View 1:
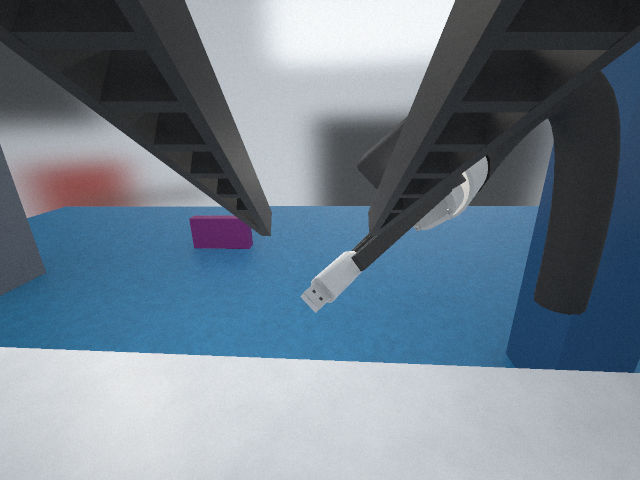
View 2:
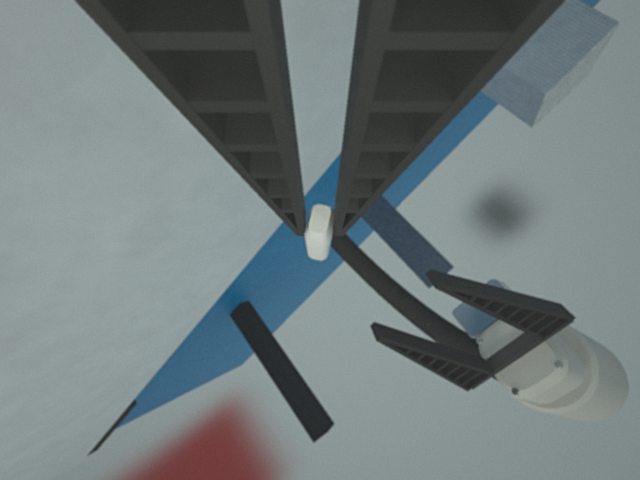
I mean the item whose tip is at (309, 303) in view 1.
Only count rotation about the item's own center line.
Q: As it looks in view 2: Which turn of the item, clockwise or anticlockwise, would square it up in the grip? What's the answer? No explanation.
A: Anticlockwise
